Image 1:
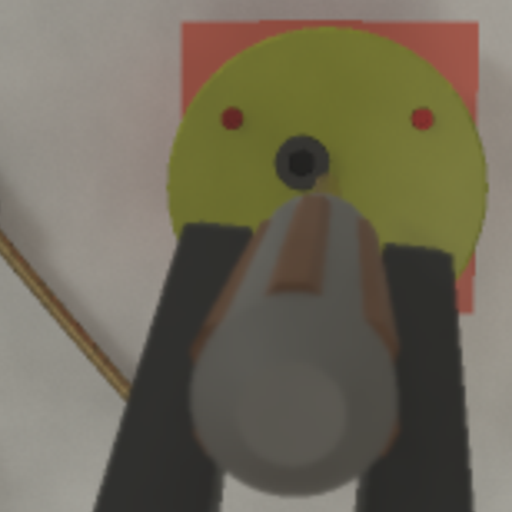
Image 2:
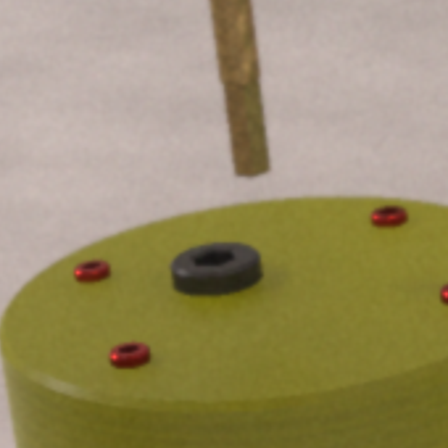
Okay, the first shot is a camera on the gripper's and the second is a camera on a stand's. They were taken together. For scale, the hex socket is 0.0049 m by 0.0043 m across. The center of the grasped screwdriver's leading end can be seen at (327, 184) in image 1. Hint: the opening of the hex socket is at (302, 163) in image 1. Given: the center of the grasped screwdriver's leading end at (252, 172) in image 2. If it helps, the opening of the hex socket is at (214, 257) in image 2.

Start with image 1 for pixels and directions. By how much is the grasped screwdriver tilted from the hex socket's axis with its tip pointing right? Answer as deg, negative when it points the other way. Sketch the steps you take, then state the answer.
Tip at (327, 184)
50 mm back along its center line: (321, 221)
If it were straight, that would be at (323, 229)
The difference has a component of 1.1 px left
At about 7.92 px/mm, that's 1.1 / 7.92 = 0.1 mm
Its rear end leans asin(0.1 / 50) = 0° that way
=> 0
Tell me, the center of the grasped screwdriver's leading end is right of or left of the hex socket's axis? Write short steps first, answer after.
Tip at (327, 184), hex socket at (302, 163)
Gap along the axis ≈ 9.4 mm
Pushed straight in, it lands at (328, 178)
Its miss has a component of 26.5 px right
Scale that way ≈ 5.75 px/mm
Offset = 26.5 / 5.75 = 4.6 mm
=> Right
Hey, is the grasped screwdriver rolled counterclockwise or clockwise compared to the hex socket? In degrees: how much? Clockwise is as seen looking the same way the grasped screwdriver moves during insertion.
Can't tell exactly from this view: probably between 26° clockwise and 6° counterclockwise. A closer look or another angle would help.
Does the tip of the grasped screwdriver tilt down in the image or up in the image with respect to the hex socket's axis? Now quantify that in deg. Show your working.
Tip at (327, 184)
50 mm back along its center line: (321, 221)
If it were straight, that would be at (323, 229)
The difference has a component of 7.2 px up in the image
At about 7.84 px/mm, that's 7.2 / 7.84 = 0.9 mm
Its rear end leans asin(0.9 / 50) = 1° that way, so its tip points down in the image
=> Down, 1°
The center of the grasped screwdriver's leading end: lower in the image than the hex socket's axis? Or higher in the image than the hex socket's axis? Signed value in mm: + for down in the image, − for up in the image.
2.5
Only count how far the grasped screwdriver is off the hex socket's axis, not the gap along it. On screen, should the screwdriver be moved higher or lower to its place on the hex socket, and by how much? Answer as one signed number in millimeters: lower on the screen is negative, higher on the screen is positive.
+2.5 mm
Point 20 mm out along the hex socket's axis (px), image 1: (297, 175)
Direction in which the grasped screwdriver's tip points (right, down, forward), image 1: [0.02, -0.15, 0.99]
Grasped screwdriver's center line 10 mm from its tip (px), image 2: (240, 78)
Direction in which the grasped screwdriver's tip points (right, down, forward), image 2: [0.15, 0.94, 0.30]
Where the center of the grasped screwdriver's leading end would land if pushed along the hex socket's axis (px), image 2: (262, 256)
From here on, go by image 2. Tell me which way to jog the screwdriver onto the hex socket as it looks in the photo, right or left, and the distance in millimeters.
Left, 5.0 millimeters
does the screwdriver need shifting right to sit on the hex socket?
no
